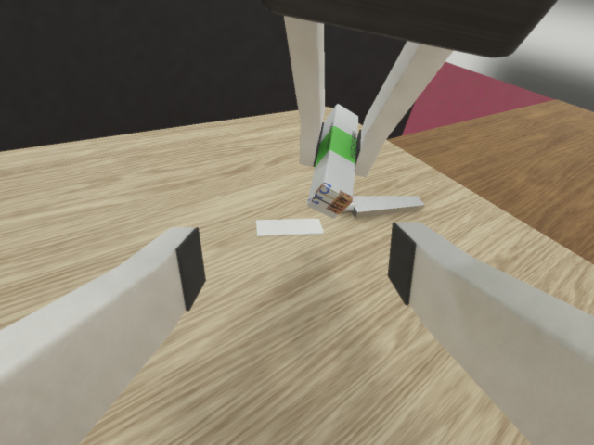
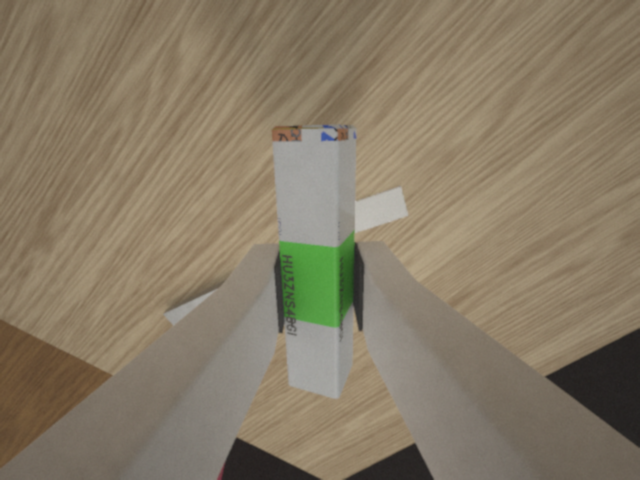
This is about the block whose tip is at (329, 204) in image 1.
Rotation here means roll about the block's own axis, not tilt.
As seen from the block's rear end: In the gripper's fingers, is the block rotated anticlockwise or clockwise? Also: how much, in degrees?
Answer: 22° anticlockwise
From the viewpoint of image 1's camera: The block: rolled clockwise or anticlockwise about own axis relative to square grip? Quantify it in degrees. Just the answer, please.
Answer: 22° clockwise
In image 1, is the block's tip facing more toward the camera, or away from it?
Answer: toward
